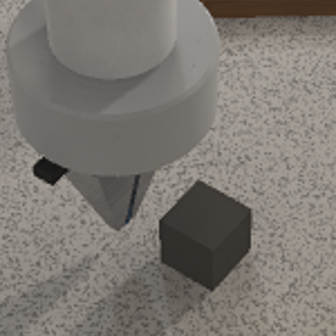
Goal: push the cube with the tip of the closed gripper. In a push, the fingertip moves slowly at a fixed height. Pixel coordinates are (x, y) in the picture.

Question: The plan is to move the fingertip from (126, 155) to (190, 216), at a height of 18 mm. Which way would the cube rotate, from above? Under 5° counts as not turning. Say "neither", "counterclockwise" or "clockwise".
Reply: neither
